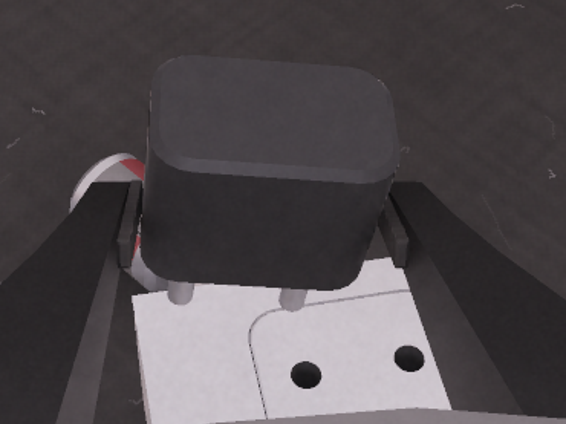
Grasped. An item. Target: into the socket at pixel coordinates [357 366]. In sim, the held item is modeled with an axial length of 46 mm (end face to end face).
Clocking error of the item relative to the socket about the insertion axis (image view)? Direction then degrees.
CW 10 deg

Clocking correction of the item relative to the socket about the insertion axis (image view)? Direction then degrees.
CCW 10 deg

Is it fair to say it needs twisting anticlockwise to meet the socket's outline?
Yes

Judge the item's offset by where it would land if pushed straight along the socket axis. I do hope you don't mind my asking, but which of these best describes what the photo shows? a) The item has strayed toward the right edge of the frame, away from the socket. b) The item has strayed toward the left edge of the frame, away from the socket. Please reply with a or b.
b

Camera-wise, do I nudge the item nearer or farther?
nearer

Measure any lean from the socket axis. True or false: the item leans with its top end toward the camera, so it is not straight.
False

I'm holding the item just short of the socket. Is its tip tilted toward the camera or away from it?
Toward the camera.

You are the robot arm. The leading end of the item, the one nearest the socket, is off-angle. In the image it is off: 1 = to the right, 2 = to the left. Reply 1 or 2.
2

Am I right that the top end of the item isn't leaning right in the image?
No
